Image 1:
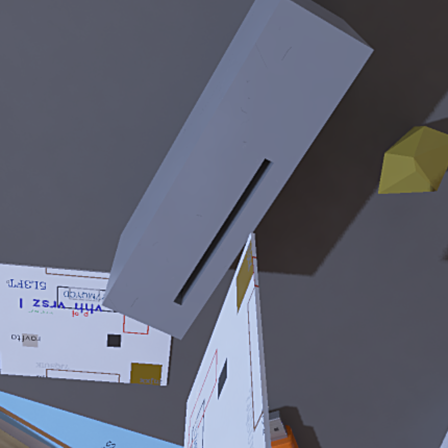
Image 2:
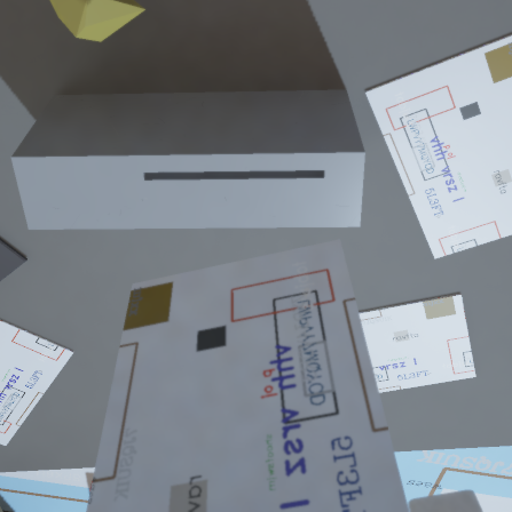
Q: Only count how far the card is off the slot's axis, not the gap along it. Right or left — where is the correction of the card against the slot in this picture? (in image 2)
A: Left
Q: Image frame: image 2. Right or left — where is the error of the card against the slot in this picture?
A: Right
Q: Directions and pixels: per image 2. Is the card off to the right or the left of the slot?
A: It's off to the right.
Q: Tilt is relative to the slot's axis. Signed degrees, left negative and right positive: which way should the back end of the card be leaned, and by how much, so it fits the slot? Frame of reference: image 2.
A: -3°
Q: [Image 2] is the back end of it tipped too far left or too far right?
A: right
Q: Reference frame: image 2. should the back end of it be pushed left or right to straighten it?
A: left
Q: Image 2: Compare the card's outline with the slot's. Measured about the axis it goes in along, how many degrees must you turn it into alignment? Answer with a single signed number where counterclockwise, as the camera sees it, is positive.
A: -13 degrees
